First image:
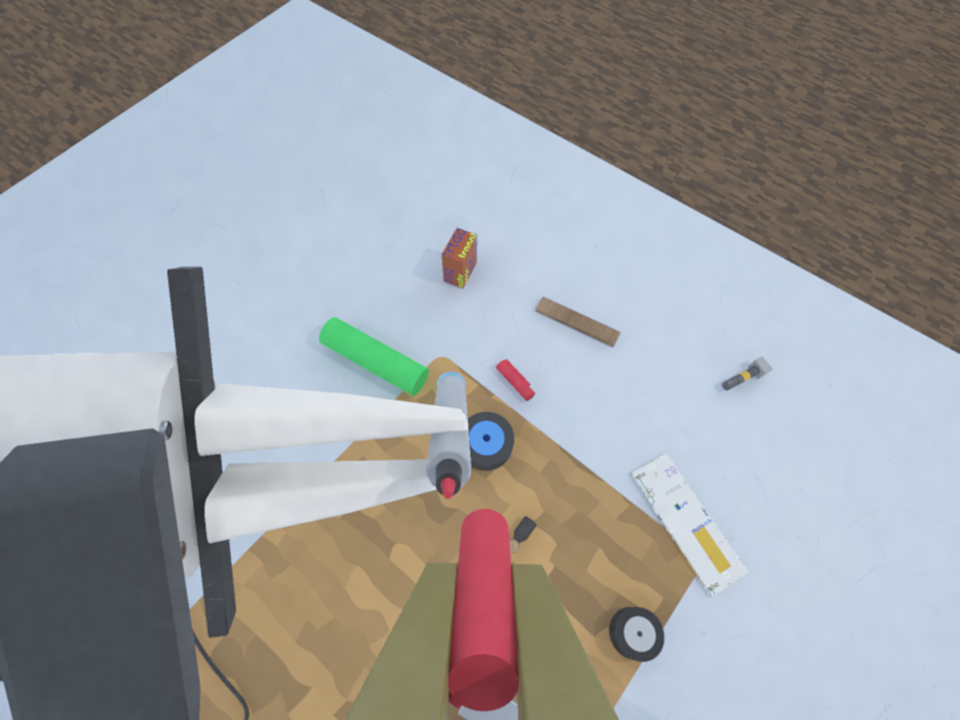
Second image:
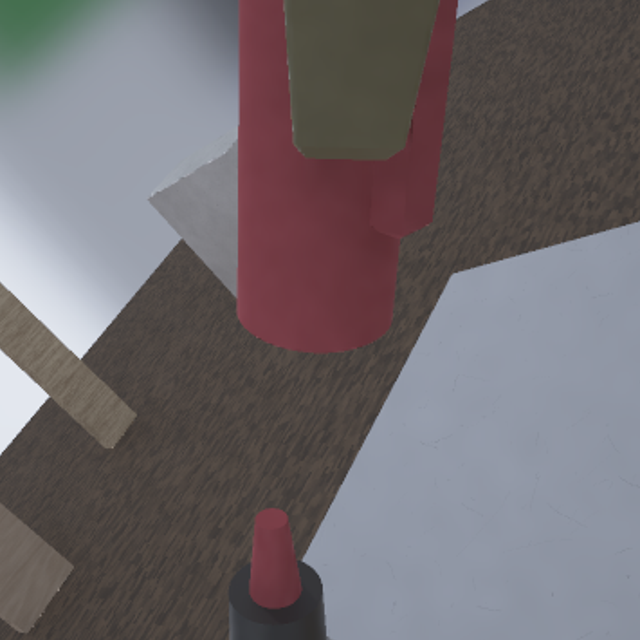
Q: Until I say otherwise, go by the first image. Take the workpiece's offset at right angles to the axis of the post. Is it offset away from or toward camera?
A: Away

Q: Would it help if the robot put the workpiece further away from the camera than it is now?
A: No

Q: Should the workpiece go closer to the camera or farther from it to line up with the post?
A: Closer

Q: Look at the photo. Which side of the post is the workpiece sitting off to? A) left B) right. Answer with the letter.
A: B

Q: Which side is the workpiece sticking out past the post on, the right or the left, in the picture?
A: right

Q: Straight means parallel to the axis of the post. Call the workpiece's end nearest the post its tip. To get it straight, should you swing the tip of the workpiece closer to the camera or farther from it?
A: farther

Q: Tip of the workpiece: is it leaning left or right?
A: Right.
